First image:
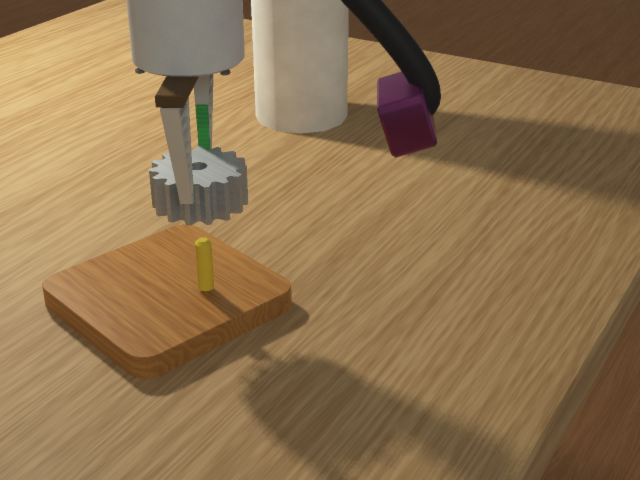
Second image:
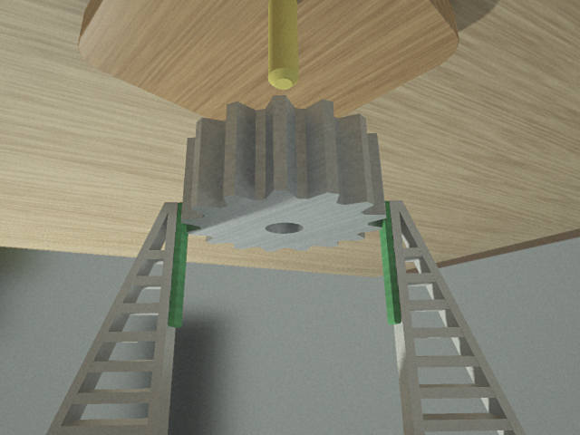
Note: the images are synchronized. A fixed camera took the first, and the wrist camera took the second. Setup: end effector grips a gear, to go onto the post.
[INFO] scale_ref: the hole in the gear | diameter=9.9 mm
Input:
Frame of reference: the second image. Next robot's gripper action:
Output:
It's lined up and straight, so push it straight on.
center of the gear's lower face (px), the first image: (200, 202)
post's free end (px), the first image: (202, 239)
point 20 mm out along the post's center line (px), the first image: (200, 207)
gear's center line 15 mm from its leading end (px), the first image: (198, 177)
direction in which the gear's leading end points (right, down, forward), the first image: [0.01, 0.87, 0.49]
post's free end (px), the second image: (283, 84)
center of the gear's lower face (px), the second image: (283, 152)
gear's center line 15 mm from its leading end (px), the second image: (283, 204)
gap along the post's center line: 22 mm
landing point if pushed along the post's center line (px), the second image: (282, 84)
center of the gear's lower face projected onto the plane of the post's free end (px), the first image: (203, 239)
